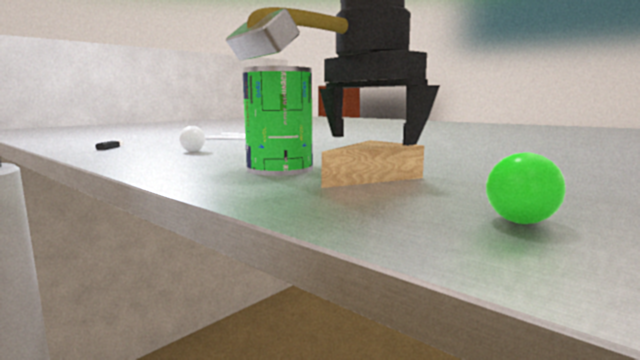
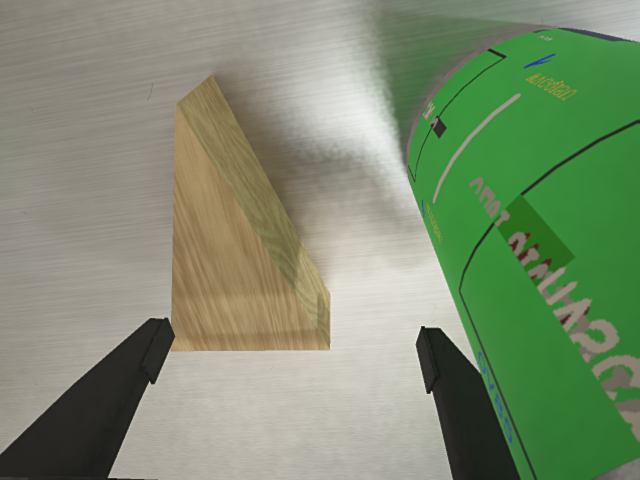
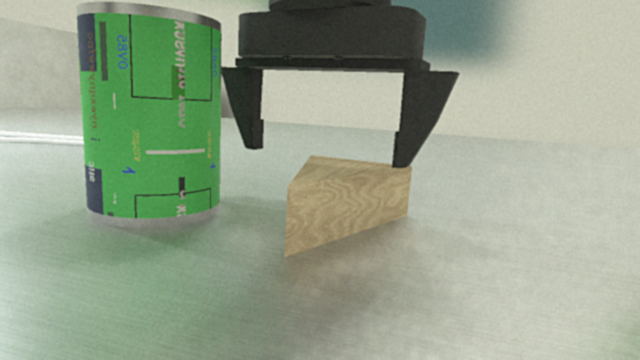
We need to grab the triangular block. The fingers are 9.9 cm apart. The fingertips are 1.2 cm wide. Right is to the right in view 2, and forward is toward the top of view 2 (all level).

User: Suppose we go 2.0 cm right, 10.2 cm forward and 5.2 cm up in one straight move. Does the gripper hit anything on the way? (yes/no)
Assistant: yes
